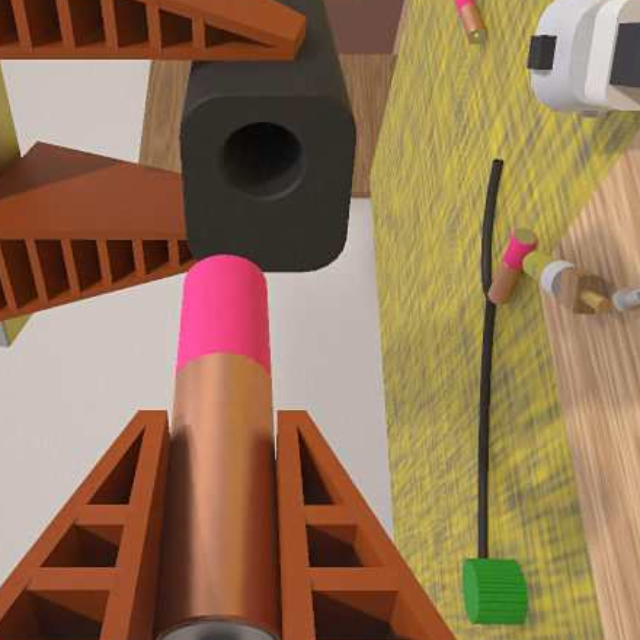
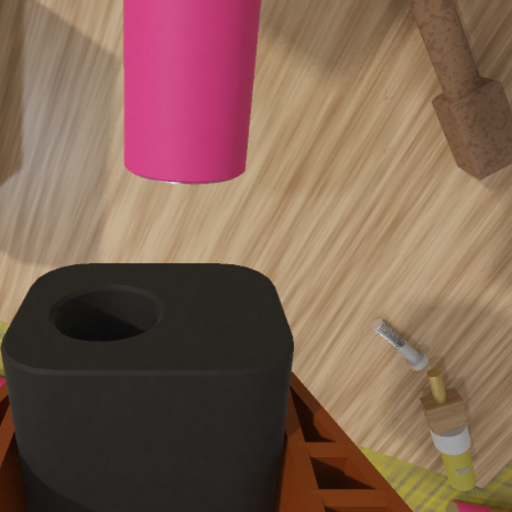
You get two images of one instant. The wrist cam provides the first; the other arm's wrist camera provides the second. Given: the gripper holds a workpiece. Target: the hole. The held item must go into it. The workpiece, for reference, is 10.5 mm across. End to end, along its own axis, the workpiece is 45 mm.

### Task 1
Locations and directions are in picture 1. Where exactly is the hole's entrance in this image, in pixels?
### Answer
[262, 162]

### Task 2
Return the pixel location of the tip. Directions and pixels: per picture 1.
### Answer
[225, 285]

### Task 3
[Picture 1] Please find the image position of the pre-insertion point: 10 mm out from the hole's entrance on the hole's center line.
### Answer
[263, 200]

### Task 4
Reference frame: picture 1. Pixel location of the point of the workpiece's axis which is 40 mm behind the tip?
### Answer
[219, 599]

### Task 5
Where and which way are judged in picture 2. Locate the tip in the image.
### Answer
[184, 169]

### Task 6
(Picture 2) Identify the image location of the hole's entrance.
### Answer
[107, 310]

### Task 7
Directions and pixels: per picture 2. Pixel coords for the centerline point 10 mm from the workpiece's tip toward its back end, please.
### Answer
[190, 44]

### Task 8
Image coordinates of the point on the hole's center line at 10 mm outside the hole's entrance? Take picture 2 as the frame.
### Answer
[101, 224]

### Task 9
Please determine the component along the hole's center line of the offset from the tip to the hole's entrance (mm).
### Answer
17 mm

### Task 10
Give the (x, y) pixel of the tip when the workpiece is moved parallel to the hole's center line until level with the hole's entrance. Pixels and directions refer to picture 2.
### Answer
[183, 333]

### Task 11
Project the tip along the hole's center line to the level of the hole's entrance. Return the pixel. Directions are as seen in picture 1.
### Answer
[229, 213]

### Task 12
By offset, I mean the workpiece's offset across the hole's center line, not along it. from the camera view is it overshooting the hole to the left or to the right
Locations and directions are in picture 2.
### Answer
to the right

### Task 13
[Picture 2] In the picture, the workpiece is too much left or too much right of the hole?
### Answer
Too much right

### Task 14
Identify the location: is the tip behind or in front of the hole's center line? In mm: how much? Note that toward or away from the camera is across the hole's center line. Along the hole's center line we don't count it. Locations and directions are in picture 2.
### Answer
In front, 5 mm

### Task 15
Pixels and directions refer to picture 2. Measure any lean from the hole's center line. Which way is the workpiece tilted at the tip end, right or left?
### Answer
Left

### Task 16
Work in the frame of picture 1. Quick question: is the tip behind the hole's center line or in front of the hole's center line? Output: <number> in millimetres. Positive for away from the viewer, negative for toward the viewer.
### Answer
8

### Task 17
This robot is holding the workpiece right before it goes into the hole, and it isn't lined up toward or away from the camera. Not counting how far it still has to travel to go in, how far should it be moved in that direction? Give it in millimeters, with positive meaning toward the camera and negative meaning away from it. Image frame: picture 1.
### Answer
+8 mm

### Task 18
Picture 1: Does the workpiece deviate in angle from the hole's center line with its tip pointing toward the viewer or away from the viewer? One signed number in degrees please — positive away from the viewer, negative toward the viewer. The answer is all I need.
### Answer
-2.2

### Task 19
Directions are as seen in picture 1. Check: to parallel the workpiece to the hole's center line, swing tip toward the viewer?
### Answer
No
